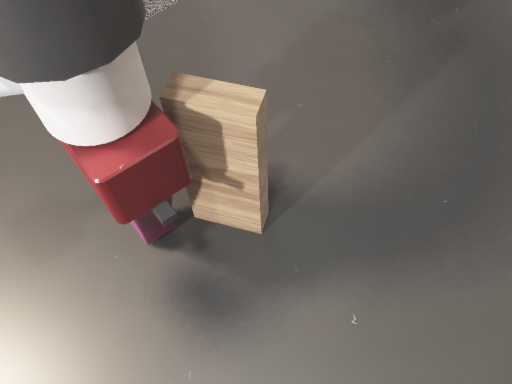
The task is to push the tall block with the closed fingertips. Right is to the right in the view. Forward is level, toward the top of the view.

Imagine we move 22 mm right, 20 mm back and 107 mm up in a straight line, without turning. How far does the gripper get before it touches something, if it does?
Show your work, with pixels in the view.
Path of the gripper's tip: (154, 225) to (145, 152)
Height above the table: 5 mm to 111 mm
Nothing is in the way.
Answer: All the way
